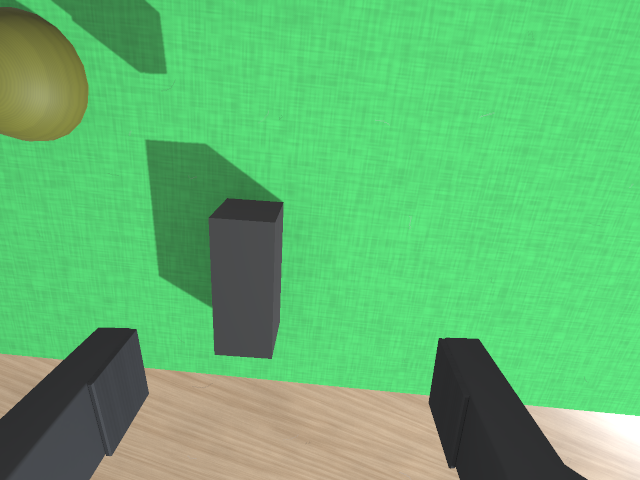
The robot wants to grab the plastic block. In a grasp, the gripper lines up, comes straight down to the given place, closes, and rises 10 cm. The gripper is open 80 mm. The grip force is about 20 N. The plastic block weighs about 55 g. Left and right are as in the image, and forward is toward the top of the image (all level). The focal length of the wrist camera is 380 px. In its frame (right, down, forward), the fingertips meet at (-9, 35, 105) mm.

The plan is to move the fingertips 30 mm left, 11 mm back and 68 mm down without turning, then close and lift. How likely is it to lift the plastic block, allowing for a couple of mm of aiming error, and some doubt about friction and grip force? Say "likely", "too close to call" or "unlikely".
too close to call
